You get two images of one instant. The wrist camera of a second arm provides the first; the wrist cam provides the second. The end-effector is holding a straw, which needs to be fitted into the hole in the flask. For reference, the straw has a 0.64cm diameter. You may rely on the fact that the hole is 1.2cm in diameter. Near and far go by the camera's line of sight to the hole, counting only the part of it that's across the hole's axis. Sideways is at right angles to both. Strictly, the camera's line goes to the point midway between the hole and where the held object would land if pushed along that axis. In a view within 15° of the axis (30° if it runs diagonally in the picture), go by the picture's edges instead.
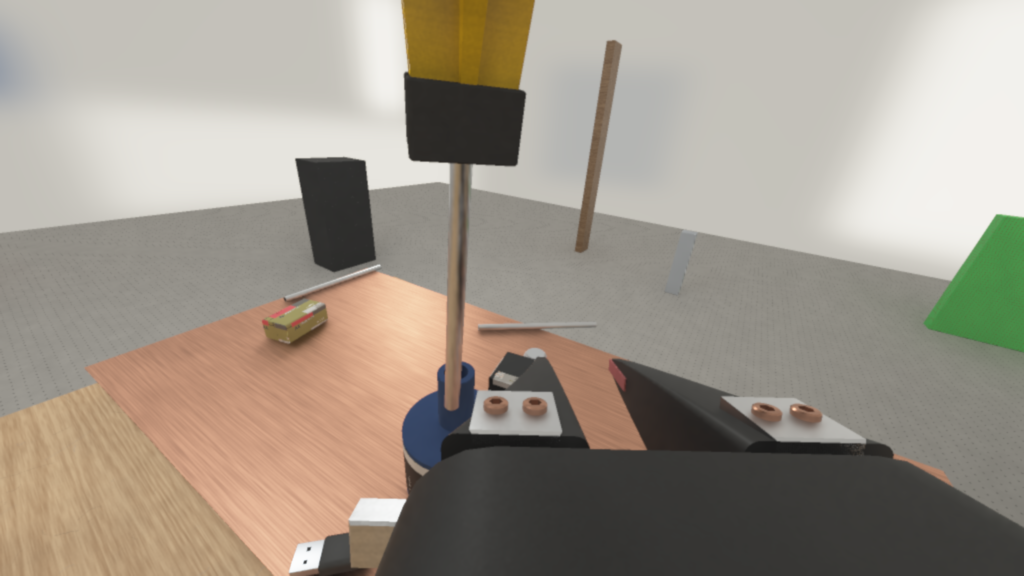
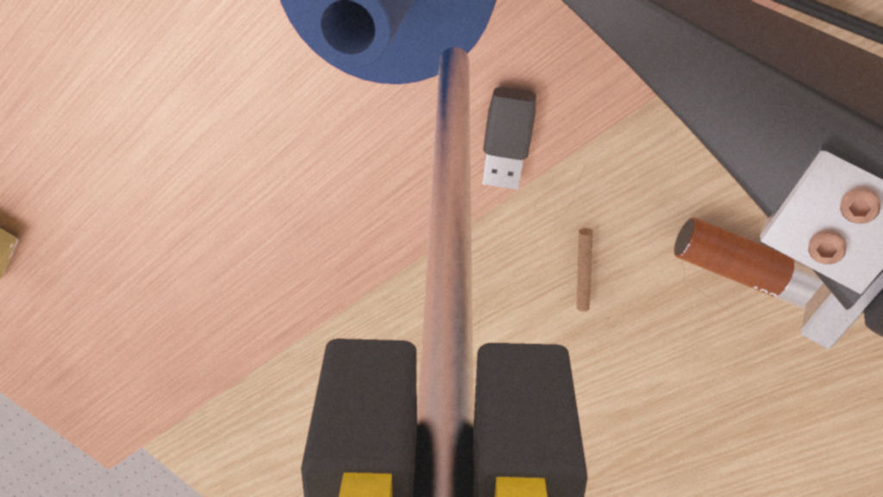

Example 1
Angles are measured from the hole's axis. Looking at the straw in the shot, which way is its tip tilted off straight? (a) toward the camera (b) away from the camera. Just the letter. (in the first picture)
b

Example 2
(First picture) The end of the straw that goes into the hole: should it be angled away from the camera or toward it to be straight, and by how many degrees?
Toward the camera, 8°

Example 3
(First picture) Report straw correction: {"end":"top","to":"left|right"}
{"end":"top","to":"left"}

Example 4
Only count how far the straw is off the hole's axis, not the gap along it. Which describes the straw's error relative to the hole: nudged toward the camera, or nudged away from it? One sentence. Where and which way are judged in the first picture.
It's nudged toward the camera.

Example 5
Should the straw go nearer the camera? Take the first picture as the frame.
No

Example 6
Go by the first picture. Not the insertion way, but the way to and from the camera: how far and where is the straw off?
23.8 mm too close to the camera

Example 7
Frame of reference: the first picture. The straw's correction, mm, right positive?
2.0 mm

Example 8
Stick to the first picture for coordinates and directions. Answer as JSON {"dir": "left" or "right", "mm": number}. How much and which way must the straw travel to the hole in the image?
{"dir": "right", "mm": 2.0}
